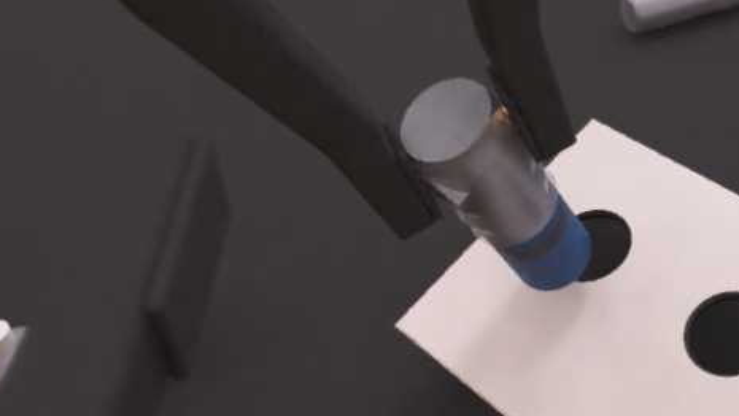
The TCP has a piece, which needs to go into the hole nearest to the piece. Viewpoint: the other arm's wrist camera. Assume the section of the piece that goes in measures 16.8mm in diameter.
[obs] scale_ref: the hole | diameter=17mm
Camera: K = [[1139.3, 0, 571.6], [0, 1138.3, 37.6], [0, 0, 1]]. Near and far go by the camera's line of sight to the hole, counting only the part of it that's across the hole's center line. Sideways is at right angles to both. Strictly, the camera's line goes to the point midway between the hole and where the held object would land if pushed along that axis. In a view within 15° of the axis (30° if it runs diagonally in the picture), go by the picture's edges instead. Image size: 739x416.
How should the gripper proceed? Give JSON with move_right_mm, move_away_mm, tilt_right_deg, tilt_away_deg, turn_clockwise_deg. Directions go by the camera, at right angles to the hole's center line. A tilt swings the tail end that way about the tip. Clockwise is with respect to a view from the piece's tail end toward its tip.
{"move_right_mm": 7.7, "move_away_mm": 4.7, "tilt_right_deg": 6, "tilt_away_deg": 5, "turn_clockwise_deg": 0}
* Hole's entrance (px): (590, 245)
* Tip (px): (554, 255)
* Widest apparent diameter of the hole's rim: 78 px
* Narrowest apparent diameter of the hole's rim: 62 px
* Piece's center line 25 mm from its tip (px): (507, 196)
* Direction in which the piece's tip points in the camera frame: [0.35, 0.59, 0.73]
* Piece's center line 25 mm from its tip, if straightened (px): (515, 183)
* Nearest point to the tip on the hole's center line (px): (579, 222)
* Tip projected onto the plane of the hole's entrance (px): (566, 277)
